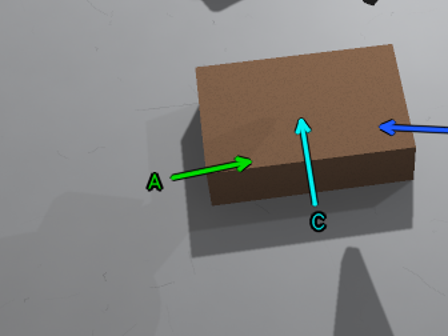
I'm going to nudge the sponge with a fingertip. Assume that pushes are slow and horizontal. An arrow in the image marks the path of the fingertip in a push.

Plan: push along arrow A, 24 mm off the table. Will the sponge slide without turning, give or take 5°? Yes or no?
No
